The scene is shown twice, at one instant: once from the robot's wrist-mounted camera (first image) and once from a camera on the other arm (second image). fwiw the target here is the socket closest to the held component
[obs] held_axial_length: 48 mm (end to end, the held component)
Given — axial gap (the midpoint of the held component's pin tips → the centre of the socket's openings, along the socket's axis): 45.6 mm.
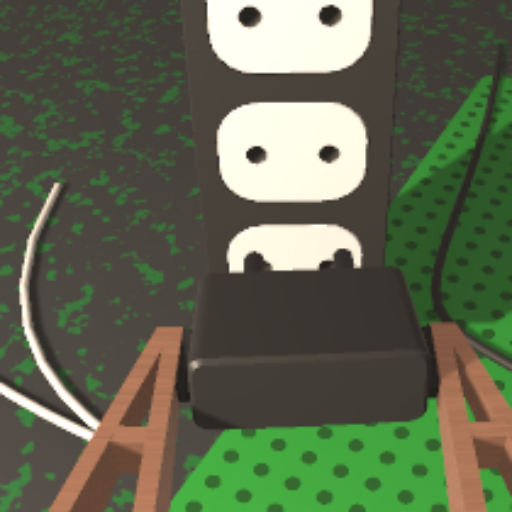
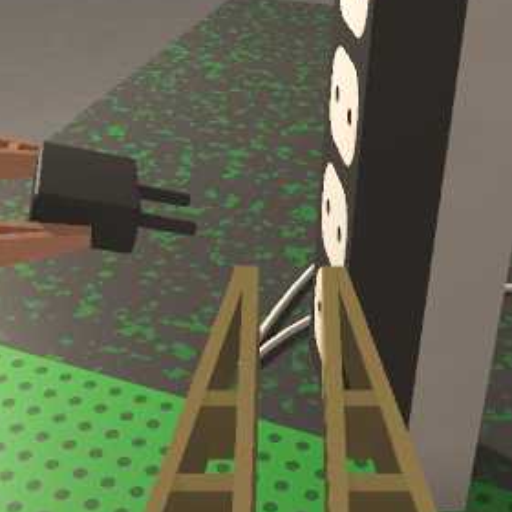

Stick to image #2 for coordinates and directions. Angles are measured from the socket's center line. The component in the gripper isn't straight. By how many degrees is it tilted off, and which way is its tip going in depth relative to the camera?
8°, tip away from the camera

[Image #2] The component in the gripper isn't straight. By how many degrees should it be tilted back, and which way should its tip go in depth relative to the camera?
8°, tip toward the camera

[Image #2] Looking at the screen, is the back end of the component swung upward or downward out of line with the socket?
upward

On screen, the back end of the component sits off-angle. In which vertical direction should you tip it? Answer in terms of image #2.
Down

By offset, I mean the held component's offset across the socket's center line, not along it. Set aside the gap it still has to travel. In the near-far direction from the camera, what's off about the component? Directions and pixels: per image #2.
It's too near the camera.
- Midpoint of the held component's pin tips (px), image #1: x=298, y=257
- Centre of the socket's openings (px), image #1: x=292, y=154
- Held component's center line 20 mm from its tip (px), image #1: x=302, y=305
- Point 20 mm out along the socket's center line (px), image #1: x=292, y=200
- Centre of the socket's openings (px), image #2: x=333, y=220
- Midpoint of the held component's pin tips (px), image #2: x=191, y=214
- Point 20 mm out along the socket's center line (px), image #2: x=271, y=222
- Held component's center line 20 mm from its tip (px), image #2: x=128, y=203
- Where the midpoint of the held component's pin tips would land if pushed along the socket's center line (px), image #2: x=335, y=211
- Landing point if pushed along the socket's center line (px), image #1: x=297, y=141

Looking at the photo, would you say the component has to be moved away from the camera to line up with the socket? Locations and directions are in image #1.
Yes

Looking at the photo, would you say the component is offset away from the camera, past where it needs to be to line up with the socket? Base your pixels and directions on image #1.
No
